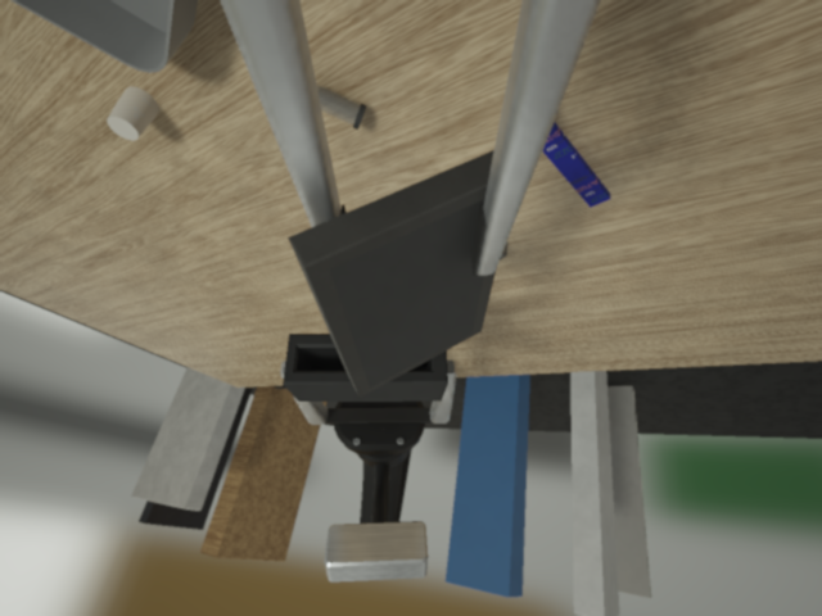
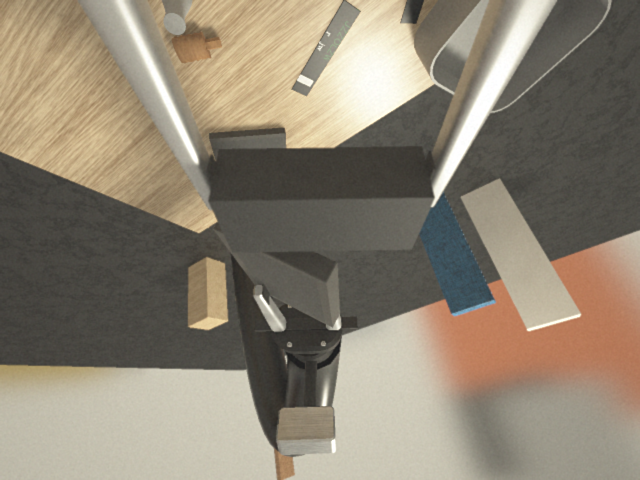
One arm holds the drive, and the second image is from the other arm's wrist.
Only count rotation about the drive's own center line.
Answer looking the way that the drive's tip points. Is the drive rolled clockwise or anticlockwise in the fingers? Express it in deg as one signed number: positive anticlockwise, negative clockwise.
+28.8
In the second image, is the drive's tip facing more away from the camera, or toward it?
Toward
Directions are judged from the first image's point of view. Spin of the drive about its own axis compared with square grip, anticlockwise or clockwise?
Anticlockwise
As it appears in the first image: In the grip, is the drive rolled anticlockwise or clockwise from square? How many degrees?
Anticlockwise, 28.8 deg
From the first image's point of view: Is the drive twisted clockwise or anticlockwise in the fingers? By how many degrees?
Anticlockwise, 28.8 deg
